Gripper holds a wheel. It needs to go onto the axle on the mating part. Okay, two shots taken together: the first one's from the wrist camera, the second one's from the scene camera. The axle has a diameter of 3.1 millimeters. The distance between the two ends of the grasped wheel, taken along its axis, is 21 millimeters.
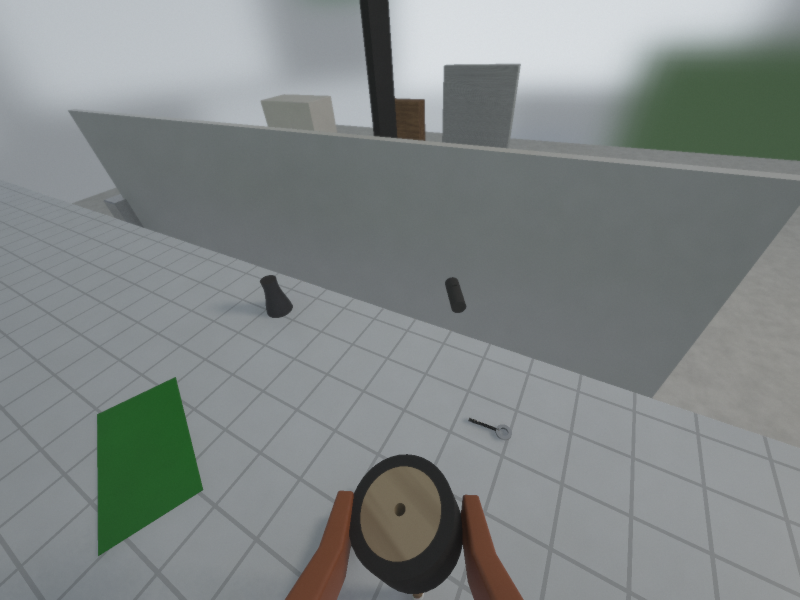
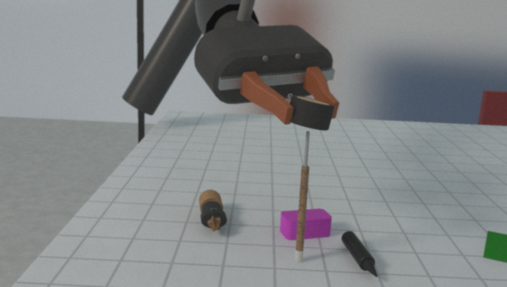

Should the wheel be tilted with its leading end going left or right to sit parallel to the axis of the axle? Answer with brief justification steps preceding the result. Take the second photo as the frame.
Leading end at (307, 124)
20 mm back along its center line: (312, 102)
If it were straight, that would be at (308, 101)
The difference has a component of 4.2 px right
At about 1.18 px/mm, that's 4.2 / 1.18 = 3.6 mm
Its rear end leans asin(3.6 / 20) = 10° that way, so its leading end points left
=> right
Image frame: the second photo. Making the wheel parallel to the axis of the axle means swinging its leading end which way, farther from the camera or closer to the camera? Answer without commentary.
farther
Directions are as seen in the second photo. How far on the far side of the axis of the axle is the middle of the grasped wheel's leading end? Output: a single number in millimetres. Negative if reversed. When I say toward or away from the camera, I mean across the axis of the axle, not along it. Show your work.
The second photo: leading end at (307, 124), axle at (307, 131)
The first photo: leading end at (414, 529), axle at (409, 538)
Let g be the gap along the axis, d the offset away from the second photo's camera, and s the offset to the right in the second photo
s ≈ -1.2 mm
In the second photo it looks 5.8 mm out along the axis: 0.97 g + 0.23 d = 5.8
In the first photo it looks 2.4 mm out along the axis: 0.24 g - 0.7 d + 0.67 s = 2.4
Solving: g = 6.5 mm, d = -2.3 mm
=> -2.3
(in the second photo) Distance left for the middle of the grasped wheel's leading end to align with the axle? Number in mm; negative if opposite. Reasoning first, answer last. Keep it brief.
Leading end at (307, 124), axle at (307, 131)
Gap along the axis ≈ 6.5 mm
Pushed straight on, it lands at (306, 132)
Its miss has a component of 1.4 px left
Scale that way ≈ 1.16 px/mm
Offset = 1.4 / 1.16 = 1.2 mm
=> -1.2
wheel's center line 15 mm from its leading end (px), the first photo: (404, 515)
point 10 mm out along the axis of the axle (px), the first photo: (408, 530)
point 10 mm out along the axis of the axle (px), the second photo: (308, 120)
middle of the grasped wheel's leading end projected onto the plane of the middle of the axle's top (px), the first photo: (415, 534)
